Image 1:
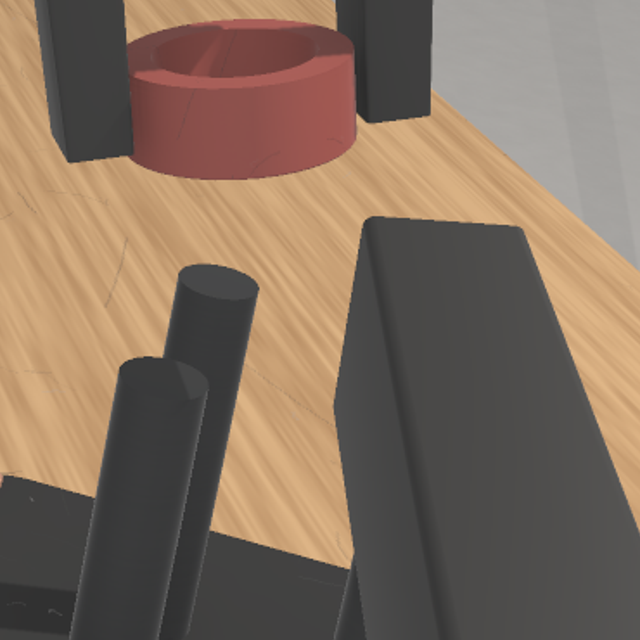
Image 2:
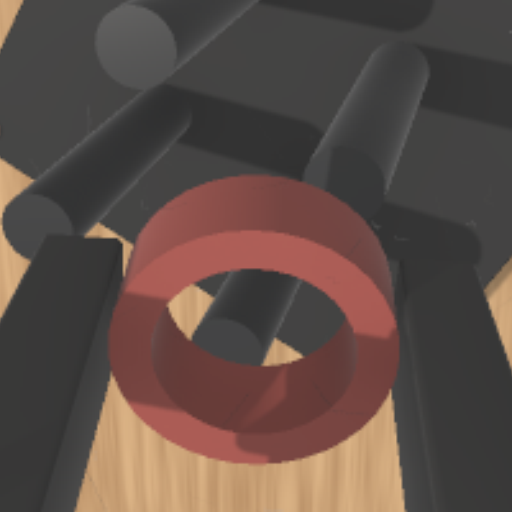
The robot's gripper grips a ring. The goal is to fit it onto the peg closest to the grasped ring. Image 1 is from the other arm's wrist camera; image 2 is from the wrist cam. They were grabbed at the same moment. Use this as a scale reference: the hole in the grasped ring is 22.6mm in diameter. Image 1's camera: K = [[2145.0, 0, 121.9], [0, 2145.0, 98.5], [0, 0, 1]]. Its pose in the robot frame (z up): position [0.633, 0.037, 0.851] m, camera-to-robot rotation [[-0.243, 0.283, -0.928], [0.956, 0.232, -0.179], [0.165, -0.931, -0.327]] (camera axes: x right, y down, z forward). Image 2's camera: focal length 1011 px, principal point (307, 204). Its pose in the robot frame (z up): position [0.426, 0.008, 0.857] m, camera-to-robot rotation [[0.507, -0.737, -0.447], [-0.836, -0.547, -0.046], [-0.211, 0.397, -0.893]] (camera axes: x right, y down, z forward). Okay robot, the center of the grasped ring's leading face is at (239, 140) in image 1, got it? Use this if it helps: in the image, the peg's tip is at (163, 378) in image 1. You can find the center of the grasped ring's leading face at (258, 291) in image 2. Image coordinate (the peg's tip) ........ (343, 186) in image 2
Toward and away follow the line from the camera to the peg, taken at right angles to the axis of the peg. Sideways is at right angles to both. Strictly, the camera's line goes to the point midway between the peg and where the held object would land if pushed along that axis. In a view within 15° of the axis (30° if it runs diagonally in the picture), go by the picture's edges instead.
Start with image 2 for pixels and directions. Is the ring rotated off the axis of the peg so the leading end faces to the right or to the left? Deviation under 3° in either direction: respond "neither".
left
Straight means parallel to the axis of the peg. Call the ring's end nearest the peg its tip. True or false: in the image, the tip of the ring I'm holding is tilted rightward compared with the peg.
False
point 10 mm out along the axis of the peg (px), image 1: (176, 314)
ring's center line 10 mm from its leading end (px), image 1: (235, 69)
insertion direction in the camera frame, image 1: [-0.16, 0.93, 0.33]
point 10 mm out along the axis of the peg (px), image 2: (331, 212)
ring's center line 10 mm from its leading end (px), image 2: (255, 341)
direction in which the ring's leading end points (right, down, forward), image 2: [0.00, -0.49, 0.87]
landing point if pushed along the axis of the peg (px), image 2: (320, 176)
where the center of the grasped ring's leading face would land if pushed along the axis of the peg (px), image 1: (191, 382)
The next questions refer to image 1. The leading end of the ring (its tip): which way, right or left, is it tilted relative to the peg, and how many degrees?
Right, 13°
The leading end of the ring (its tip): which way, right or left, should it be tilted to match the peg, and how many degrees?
Left, 13°
